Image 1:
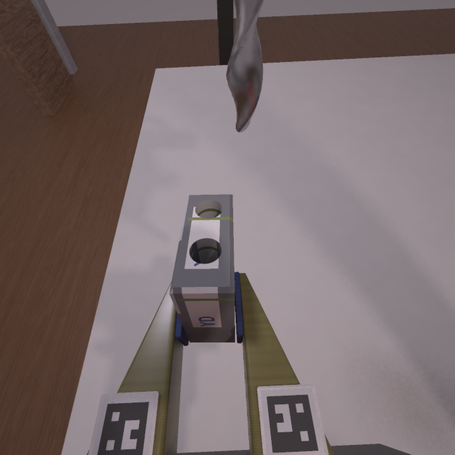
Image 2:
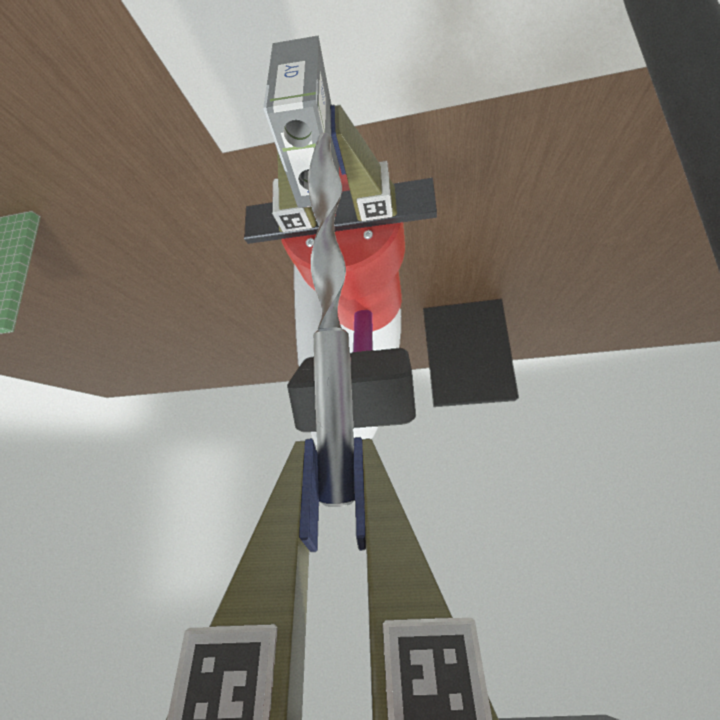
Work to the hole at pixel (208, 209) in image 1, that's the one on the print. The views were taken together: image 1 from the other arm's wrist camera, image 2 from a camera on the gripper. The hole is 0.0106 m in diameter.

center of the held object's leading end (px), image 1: (243, 121)
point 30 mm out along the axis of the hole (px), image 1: (200, 132)
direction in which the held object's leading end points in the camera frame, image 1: [0.04, 0.42, 0.91]
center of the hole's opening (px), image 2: (297, 134)
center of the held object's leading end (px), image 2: (323, 144)
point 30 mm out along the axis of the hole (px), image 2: (293, 191)
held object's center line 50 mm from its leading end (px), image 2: (329, 304)
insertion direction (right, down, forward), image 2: [-0.02, -0.90, 0.43]
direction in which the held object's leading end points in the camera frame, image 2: [-0.05, -0.99, 0.13]
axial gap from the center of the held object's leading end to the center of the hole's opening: 27.3 mm
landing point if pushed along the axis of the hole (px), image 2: (324, 91)
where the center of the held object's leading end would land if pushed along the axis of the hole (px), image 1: (241, 187)
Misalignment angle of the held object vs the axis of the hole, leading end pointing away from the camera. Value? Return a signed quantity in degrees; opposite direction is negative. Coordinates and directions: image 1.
18
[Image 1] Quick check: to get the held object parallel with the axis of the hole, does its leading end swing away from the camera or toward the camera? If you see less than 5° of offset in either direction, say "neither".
toward
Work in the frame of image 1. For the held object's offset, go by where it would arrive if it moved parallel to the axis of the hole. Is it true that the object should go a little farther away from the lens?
No
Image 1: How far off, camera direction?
12.6 mm too far from the camera.
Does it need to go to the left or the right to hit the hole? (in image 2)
left
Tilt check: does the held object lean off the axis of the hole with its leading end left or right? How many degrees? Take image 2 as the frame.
left, 5°
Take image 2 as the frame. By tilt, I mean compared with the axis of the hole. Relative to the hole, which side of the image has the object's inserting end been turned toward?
Left
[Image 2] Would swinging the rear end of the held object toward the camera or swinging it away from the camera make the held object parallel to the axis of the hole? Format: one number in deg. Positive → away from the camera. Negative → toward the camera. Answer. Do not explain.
-18
